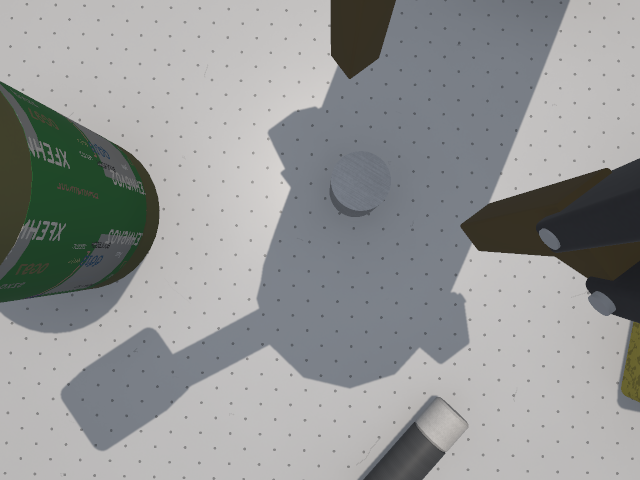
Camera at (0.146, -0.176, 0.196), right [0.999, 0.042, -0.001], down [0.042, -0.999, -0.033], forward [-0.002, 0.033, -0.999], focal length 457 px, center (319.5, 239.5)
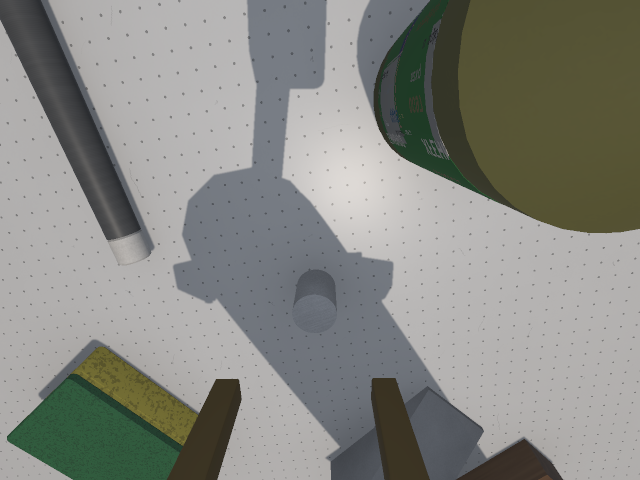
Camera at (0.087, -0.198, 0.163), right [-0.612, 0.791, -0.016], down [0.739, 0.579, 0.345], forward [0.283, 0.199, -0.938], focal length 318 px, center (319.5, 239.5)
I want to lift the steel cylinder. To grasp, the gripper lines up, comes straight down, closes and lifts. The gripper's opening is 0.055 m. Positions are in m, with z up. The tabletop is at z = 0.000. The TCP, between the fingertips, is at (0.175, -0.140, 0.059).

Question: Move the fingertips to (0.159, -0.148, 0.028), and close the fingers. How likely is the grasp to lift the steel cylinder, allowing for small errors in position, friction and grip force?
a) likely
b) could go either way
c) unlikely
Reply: b
